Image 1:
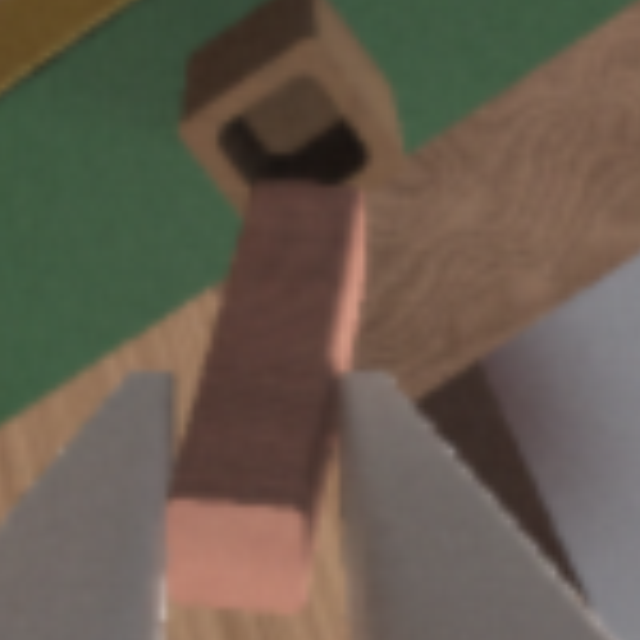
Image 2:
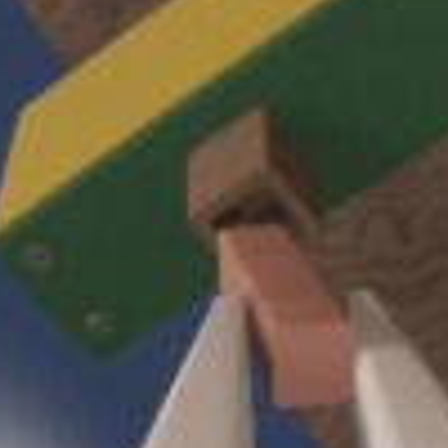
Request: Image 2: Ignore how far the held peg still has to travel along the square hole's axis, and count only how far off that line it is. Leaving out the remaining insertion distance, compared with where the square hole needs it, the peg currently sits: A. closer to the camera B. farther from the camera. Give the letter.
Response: A
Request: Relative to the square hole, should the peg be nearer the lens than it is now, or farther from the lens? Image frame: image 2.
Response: Farther
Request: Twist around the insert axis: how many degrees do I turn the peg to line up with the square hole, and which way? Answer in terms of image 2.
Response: 36°, counterclockwise
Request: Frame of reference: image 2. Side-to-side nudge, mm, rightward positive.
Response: 1 mm
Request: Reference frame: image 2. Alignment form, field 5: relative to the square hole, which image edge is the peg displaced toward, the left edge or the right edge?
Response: Left edge
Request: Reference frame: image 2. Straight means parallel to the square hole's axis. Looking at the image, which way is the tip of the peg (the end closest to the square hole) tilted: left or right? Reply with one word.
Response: left
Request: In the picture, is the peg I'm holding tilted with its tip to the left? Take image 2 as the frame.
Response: Yes
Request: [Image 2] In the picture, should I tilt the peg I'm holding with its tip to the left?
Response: No
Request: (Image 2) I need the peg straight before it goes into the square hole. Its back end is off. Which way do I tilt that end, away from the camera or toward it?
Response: Away from the camera.
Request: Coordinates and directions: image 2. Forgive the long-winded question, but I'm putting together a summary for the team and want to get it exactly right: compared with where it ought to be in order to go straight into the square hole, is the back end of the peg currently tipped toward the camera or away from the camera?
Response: Toward
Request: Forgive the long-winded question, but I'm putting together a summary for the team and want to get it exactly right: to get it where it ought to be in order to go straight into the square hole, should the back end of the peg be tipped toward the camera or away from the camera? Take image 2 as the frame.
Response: Away
